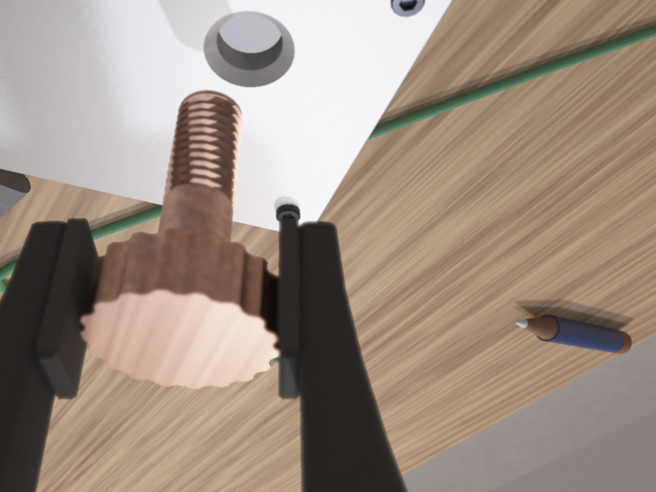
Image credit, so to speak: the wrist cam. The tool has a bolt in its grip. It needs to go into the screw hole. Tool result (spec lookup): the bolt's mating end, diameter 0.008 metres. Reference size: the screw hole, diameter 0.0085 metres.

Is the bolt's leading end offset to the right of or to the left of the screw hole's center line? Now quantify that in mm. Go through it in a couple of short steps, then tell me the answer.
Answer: Leading end at [211, 113], screw hole at [249, 51]
Gap along the axis ≈ 9.6 mm
Pushed straight in, it lands at [215, 61]
Its miss has a component of 33.6 px left
Scale that way ≈ 7.9 px/mm
Offset = 33.6 / 7.9 = 4.3 mm
So: 4.3 mm left

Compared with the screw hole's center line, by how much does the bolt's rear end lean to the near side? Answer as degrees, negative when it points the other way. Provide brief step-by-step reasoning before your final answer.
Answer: If it were straight, the bolt would be seen about 42° from end-on
It's seen about 44° from end-on
Its rear end leans 44 - 42 = 2° to the far side, so its leading end points to the near side
So: -2

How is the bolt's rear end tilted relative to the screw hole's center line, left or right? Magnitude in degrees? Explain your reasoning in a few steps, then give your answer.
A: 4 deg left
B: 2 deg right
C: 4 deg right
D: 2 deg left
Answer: Leading end at [211, 113]
30 mm back along its center line: [182, 327]
If it were straight, that would be at [194, 325]
The difference has a component of 11.9 px left
At about 10.27 px/mm, that's 11.9 / 10.27 = 1.2 mm
Its rear end leans asin(1.2 / 30) = 2° that way, so its leading end points right
So: D

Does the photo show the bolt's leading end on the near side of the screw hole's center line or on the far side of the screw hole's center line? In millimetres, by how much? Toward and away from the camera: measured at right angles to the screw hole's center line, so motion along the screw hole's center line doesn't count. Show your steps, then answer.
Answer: Leading end at [211, 113], screw hole at [249, 51]
Gap along the axis ≈ 9.6 mm
Pushed straight in, it lands at [215, 61]
Its miss has a component of 13.3 px to the far side
Scale that way ≈ 6.51 px/mm
Offset = 13.3 / 6.51 = 2.0 mm
So: 2.0 mm to the far side
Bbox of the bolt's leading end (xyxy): [179, 88, 242, 136]
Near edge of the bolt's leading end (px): [211, 88]
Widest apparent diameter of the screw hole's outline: 67 px
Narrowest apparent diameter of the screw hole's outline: 56 px
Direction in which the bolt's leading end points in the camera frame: [0.04, -0.84, 0.54]
